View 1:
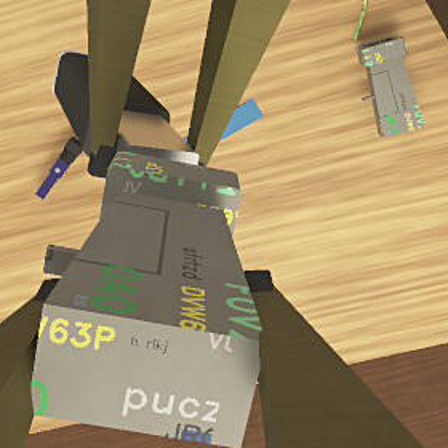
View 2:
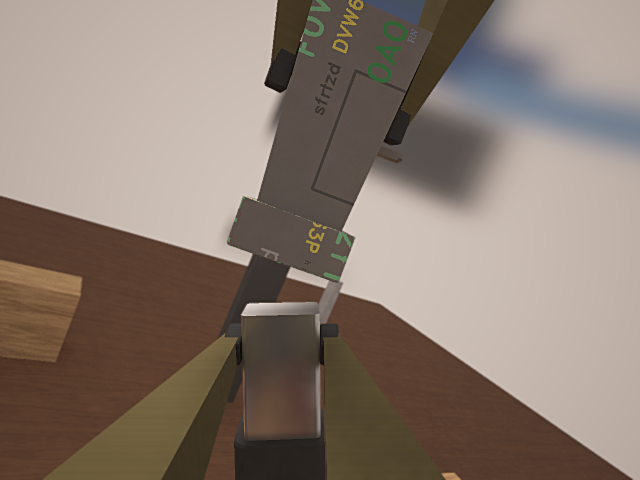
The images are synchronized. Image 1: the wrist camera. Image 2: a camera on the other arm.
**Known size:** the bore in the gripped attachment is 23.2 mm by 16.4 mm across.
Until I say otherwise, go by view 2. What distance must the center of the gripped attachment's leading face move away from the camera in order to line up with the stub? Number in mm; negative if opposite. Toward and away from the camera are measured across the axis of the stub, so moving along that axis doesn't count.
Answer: -3.6
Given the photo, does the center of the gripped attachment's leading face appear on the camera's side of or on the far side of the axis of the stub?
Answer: far side
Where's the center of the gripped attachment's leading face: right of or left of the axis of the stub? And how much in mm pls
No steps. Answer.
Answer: right, 0.8 mm
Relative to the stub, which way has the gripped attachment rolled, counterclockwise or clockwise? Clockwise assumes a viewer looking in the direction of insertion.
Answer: counterclockwise
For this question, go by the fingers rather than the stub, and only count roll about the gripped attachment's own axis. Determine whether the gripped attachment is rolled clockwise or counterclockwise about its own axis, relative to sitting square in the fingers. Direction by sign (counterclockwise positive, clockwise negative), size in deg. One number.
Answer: -13.6
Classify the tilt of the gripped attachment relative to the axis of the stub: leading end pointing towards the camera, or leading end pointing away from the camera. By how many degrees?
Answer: away, 2.2°
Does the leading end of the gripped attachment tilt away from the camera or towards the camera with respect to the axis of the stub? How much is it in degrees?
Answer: away, 2.2°
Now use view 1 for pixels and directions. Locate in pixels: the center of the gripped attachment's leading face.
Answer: (169, 207)
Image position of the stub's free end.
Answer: (158, 174)
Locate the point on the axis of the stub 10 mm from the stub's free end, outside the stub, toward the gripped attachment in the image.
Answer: (168, 188)
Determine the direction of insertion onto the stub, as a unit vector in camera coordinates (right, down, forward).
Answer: [-0.35, -0.32, 0.88]
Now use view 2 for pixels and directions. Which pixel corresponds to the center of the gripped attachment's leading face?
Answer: (283, 257)
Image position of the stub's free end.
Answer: (281, 308)
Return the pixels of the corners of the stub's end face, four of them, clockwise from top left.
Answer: (247, 303), (317, 301), (319, 314), (240, 316)
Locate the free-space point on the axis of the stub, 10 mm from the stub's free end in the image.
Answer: (281, 276)
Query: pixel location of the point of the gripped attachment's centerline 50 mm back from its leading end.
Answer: (338, 106)
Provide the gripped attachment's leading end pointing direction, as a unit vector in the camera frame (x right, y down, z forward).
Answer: [-0.35, 0.94, 0.06]
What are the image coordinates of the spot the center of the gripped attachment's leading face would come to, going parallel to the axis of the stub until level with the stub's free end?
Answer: (284, 305)
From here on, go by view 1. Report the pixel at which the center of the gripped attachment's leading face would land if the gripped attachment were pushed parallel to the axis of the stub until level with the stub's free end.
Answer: (153, 185)
